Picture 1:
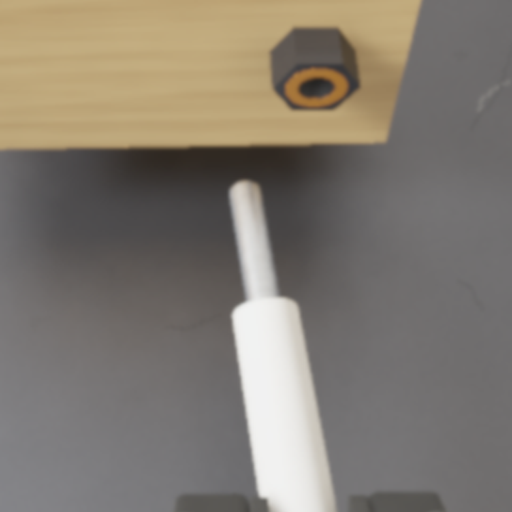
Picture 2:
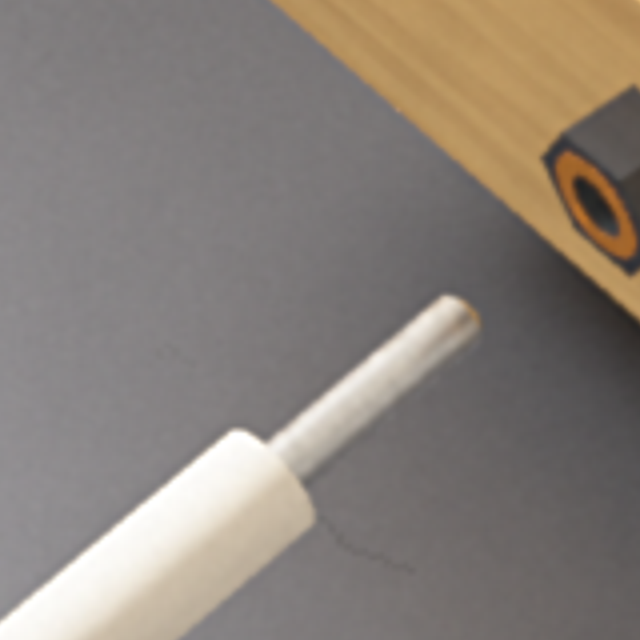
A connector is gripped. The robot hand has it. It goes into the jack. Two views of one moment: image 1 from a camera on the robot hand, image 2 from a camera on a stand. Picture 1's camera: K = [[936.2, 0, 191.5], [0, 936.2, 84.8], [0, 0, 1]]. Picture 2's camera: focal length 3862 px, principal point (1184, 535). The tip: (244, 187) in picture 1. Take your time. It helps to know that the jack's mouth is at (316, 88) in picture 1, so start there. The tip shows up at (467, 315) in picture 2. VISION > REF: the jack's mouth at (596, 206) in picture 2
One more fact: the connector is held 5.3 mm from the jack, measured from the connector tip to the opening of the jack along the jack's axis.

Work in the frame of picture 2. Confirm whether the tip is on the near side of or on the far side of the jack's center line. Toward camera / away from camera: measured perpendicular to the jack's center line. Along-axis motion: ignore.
far side
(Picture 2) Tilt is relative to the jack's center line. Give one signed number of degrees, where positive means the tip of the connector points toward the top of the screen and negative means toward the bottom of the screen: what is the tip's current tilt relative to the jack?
5.0
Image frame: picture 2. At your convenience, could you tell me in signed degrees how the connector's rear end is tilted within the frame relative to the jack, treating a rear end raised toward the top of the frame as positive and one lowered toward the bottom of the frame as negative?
-5.0°
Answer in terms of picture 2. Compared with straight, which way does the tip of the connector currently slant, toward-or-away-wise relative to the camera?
Away from the camera
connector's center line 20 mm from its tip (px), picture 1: (268, 327)
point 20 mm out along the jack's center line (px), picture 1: (331, 230)
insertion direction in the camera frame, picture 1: [0.00, -0.79, 0.61]
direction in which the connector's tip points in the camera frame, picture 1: [-0.11, -0.79, 0.61]
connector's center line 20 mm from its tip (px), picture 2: (248, 498)
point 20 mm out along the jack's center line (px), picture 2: (346, 376)
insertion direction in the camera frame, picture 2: [0.70, -0.56, 0.44]
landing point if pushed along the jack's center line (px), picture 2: (528, 273)
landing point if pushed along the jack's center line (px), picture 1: (242, 154)
